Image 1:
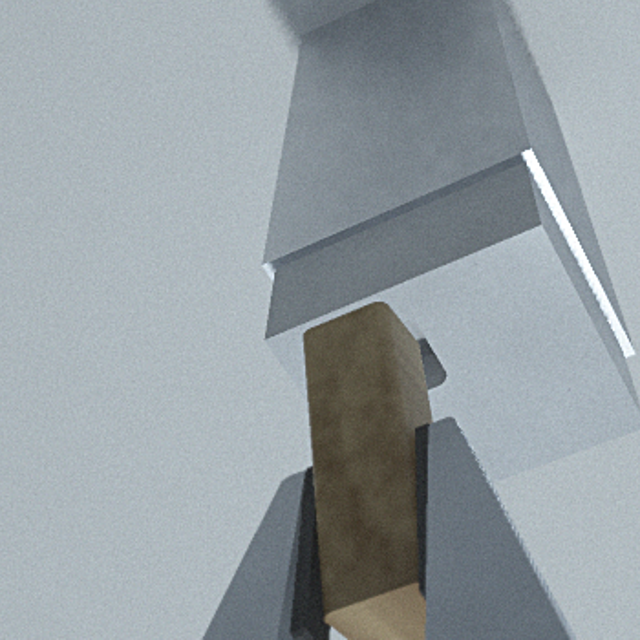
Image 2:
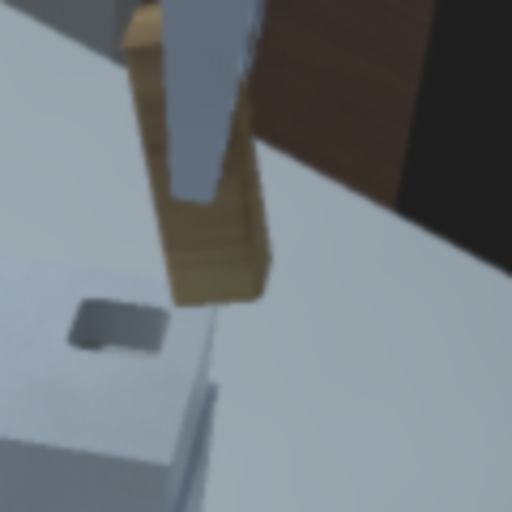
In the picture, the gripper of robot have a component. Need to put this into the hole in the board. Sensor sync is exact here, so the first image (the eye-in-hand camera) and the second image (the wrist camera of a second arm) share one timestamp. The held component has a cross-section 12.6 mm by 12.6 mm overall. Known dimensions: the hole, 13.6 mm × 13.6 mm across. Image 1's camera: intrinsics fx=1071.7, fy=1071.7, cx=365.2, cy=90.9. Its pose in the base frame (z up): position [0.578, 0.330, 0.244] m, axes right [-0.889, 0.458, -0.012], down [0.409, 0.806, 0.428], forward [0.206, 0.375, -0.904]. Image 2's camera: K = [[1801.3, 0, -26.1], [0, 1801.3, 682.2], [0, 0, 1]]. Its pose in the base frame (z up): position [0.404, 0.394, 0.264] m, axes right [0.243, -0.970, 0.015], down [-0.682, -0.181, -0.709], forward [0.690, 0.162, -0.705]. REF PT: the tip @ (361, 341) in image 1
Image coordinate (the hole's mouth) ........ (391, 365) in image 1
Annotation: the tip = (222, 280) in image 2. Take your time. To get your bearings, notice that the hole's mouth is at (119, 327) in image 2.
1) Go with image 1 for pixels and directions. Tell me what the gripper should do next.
Swing the component's tail end 7° left and 14° toward the camera, pivoting on its tip. Shift the component 4.2 mm right and 13.8 mm away from the camera. Then guide it straight in.
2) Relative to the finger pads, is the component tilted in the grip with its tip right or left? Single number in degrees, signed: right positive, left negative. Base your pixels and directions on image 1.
-1
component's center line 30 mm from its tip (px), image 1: (389, 555)
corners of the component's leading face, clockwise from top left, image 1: (297, 333), (383, 298), (423, 348), (341, 381)
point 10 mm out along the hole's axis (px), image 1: (391, 411)
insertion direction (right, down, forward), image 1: [0.01, -0.43, 0.90]
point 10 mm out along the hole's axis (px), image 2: (124, 267)
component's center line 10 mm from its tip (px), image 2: (211, 215)
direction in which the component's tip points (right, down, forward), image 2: [0.24, 0.73, 0.64]
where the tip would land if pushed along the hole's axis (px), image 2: (213, 352)
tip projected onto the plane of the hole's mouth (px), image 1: (362, 288)
